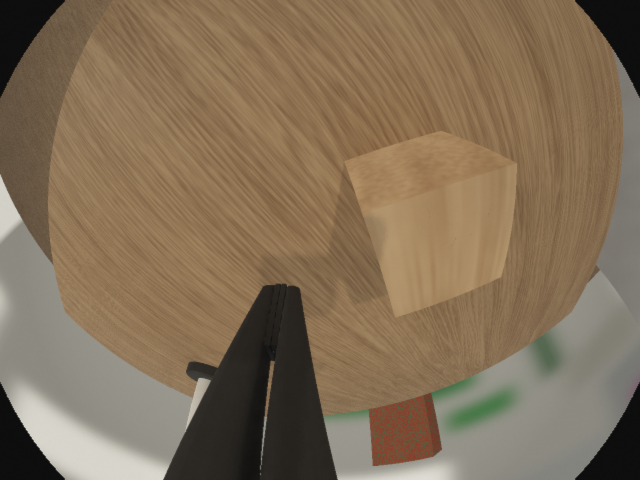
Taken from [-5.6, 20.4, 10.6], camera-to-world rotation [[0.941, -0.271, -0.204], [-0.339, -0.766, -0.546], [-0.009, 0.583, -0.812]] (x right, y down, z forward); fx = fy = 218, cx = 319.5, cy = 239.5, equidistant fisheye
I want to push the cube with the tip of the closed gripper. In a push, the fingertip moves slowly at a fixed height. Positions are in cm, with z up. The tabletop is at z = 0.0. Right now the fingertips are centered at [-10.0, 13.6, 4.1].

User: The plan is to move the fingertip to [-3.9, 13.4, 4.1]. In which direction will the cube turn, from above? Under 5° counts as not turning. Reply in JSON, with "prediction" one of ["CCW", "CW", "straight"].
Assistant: {"prediction": "CCW"}

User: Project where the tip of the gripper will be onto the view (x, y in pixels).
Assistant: [413, 263]

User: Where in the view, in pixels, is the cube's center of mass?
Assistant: [426, 215]

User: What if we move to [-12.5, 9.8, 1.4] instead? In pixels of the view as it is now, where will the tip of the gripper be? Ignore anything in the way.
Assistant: [280, 305]

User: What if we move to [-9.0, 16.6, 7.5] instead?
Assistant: [248, 312]

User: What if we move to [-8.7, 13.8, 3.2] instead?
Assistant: [306, 272]

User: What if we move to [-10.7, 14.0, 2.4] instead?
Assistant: [271, 267]

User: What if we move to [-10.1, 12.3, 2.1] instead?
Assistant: [296, 281]

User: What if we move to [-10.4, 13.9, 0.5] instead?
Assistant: [281, 244]

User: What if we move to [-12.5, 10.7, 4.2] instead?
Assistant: [268, 332]
